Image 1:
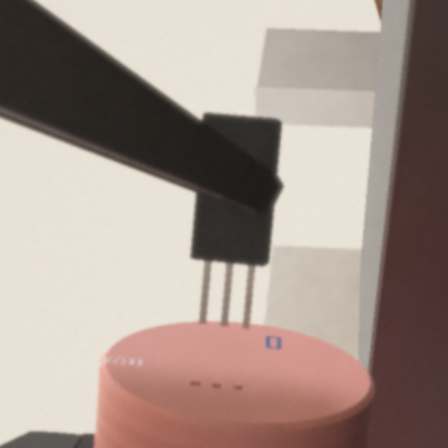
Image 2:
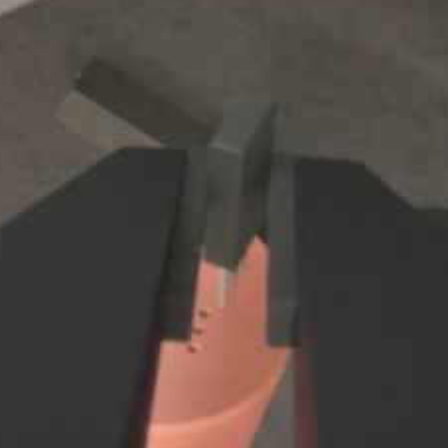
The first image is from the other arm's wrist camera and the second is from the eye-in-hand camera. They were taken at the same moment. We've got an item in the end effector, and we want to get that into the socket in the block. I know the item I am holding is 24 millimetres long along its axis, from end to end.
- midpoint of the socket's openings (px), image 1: (217, 385)
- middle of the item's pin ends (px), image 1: (224, 325)
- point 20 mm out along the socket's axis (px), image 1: (232, 221)
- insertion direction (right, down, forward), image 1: [-0.11, 0.95, 0.28]
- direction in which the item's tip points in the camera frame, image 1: [-0.09, 0.99, 0.08]
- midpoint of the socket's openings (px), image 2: (199, 330)
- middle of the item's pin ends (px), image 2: (231, 288)
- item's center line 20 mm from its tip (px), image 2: (241, 150)
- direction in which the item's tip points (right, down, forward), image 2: [-0.10, 0.81, 0.58]
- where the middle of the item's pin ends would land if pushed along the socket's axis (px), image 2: (213, 334)
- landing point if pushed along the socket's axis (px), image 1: (218, 390)

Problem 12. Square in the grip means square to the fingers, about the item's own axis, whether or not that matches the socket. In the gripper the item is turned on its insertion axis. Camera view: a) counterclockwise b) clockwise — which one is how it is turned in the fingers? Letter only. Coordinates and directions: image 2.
b

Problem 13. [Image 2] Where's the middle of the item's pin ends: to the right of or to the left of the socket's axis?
right

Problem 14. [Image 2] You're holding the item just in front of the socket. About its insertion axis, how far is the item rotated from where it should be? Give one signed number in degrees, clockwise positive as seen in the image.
+9°

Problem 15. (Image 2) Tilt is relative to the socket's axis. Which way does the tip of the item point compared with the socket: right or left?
Right

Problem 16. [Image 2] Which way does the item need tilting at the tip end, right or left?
Left
